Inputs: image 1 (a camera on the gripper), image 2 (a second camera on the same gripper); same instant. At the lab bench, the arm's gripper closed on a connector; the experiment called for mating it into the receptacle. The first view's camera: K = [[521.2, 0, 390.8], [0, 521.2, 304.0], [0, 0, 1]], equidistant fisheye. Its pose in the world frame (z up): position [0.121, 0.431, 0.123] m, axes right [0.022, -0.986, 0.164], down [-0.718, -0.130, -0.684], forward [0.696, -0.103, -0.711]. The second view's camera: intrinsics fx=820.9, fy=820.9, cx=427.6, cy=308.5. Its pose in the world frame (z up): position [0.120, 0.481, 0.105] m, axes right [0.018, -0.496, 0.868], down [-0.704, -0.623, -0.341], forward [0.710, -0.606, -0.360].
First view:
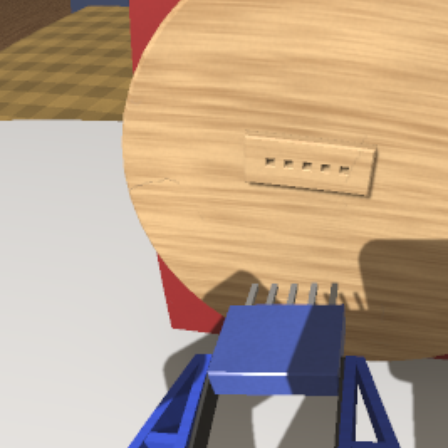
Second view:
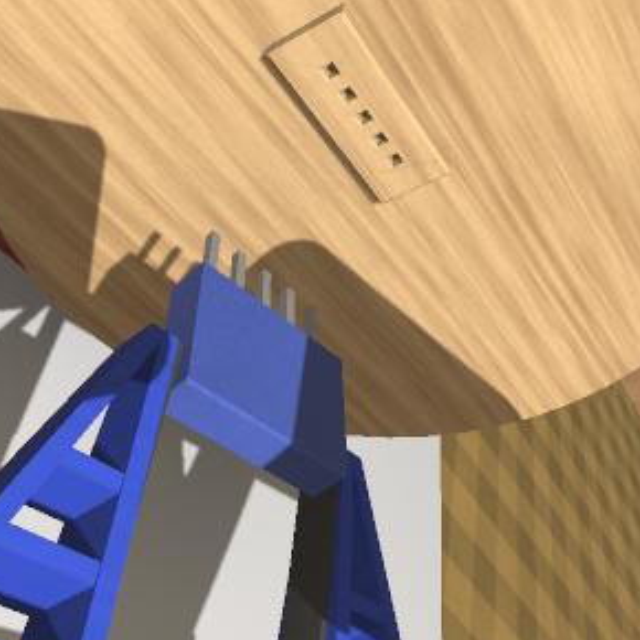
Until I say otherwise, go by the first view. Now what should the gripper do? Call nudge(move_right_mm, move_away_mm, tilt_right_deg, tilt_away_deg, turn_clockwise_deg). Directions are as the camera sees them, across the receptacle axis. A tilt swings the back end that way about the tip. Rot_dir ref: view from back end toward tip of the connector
nudge(-2.4, -11.8, 2, 9, 9)
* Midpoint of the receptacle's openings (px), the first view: [307, 166]
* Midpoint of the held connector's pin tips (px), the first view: [294, 285]
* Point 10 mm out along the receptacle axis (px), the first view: [299, 196]
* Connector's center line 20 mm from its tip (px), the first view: [276, 366]
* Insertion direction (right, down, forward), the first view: [0.00, -0.72, 0.69]
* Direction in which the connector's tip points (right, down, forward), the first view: [-0.01, -0.61, 0.79]
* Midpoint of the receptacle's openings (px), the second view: [363, 118]
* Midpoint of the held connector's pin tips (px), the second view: [264, 273]
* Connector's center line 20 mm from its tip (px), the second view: [257, 412]
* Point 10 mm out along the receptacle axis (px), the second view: [358, 169]
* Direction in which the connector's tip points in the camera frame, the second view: [-0.12, -0.65, 0.75]
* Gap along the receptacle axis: 19.6 mm
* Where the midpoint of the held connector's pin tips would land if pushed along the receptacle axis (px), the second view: [287, 165]
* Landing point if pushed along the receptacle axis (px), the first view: [308, 217]
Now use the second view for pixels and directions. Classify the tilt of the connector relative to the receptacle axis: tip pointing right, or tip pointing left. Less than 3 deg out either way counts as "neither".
Left
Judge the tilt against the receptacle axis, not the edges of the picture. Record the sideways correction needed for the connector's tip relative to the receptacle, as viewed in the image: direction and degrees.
Right, 6°
